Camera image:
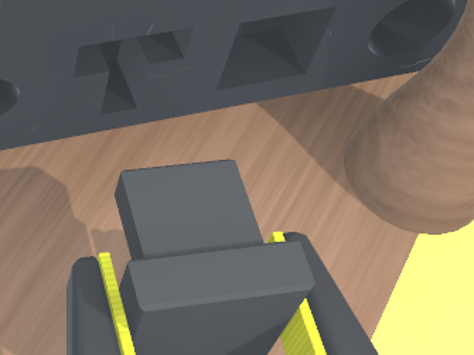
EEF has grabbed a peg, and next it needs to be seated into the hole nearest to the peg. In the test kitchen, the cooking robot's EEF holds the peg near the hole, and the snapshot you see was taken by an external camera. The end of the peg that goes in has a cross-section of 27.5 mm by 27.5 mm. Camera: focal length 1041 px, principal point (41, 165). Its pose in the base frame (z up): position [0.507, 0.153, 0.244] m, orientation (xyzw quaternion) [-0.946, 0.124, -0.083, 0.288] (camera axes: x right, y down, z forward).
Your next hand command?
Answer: Swing the peg's back end 5° to the right, pivoting on its leading end. Move the peg 2.8 mm to the right and 5.3 mm nearer to the camera. Then push it straight in.
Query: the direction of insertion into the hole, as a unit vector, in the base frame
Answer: [0.00, 1.00, 0.00]
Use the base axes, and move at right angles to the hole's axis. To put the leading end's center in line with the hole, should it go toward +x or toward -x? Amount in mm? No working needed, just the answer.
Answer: +x, 0.5 mm
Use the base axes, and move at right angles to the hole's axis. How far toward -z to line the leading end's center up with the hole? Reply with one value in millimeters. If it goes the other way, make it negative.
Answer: -6.0
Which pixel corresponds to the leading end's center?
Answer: (165, 194)
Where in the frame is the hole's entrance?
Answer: (127, 75)
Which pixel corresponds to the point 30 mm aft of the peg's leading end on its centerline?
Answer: (198, 305)
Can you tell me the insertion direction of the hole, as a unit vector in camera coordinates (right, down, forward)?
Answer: [-0.28, -0.80, 0.52]
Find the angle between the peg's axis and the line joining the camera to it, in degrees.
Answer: 61°
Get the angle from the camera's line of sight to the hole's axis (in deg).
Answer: 56°
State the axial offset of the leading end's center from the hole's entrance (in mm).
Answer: 32.4 mm
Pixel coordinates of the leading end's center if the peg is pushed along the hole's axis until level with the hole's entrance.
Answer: (122, 91)
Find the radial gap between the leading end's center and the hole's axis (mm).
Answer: 6.0 mm
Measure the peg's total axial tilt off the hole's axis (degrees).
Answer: 6°
